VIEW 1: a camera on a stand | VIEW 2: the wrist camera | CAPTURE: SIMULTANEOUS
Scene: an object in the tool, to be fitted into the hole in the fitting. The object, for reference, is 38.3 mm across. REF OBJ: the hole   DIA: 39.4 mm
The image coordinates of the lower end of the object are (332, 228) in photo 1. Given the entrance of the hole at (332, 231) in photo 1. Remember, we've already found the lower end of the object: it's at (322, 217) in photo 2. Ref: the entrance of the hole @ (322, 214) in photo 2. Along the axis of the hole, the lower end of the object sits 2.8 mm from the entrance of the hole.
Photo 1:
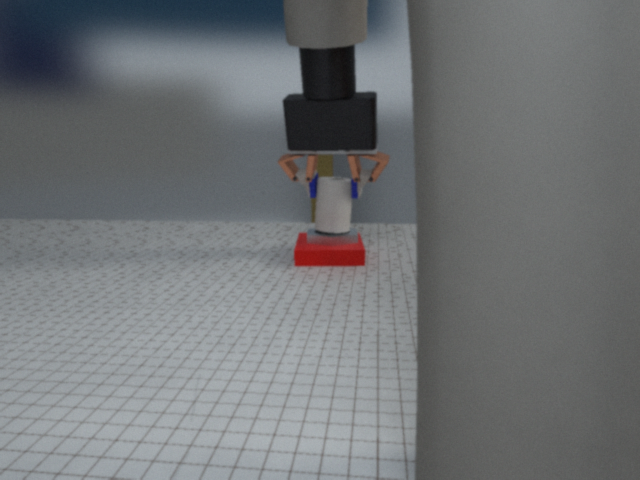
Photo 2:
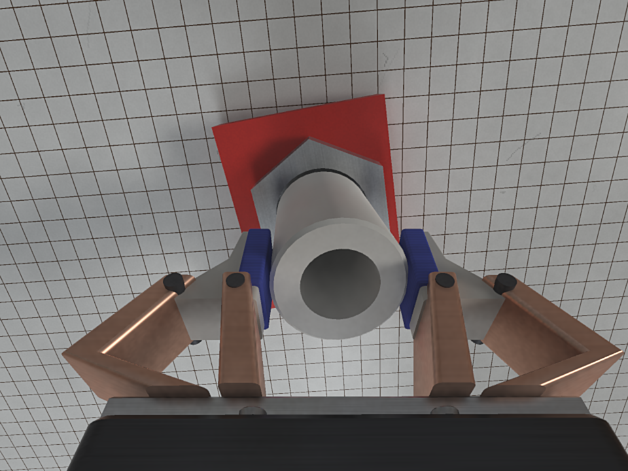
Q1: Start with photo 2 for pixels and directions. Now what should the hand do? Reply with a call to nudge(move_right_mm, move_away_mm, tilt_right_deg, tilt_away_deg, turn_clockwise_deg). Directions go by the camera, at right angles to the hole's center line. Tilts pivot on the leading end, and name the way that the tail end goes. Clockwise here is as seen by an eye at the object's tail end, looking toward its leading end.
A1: nudge(0.0, -0.3, -4, 0, 0)
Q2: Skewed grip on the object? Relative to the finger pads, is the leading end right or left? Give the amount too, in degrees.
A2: 4° left
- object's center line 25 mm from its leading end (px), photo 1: (333, 206)
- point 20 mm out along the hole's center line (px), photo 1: (332, 213)
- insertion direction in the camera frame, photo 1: [0.01, 0.98, 0.21]
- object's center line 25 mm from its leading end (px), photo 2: (329, 241)
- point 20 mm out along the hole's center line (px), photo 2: (323, 232)
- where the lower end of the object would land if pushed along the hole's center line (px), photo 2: (322, 214)
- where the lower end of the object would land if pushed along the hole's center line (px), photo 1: (332, 231)
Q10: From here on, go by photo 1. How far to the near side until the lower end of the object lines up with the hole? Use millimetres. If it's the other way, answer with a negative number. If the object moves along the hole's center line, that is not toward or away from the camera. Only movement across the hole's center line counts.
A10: -0.3
